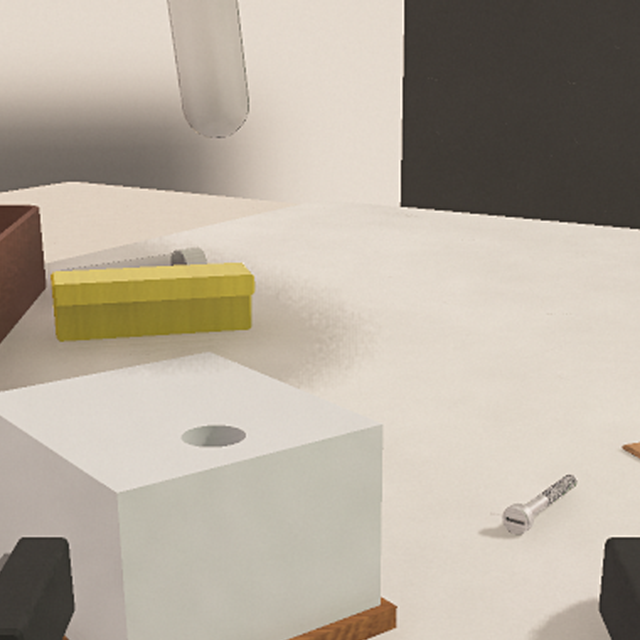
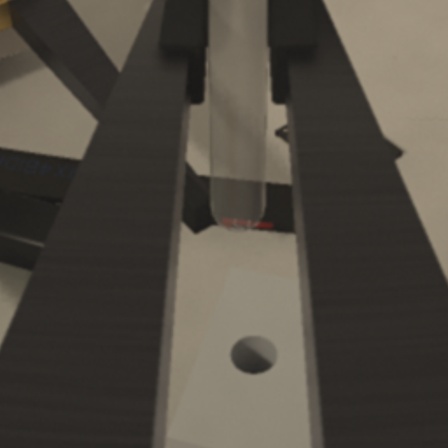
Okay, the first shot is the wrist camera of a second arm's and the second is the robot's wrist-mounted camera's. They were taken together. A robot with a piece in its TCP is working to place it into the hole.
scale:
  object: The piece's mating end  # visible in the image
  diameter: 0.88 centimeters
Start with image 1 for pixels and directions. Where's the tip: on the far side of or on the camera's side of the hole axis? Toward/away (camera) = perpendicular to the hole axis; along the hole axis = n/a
camera's side

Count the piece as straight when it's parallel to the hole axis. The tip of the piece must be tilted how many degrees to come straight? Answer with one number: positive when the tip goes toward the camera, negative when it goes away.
+5°

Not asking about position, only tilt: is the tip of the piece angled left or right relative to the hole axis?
right

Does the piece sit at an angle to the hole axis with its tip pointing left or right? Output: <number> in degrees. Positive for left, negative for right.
-6

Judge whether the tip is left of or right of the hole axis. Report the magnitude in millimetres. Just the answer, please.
2.4 mm right

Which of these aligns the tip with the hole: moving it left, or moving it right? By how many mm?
2.4 mm left

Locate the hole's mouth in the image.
(213, 436)

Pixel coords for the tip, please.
(219, 137)

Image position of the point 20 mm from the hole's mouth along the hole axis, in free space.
(208, 301)

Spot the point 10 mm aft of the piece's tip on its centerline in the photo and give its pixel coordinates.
(209, 58)

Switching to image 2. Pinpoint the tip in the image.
(237, 225)

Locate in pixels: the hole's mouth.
(254, 354)

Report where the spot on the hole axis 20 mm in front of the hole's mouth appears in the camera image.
(254, 299)

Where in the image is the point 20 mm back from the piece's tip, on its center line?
(237, 129)

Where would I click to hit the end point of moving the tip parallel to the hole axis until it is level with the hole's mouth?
(239, 356)

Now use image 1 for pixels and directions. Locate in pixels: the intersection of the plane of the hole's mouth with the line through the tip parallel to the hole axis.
(230, 439)
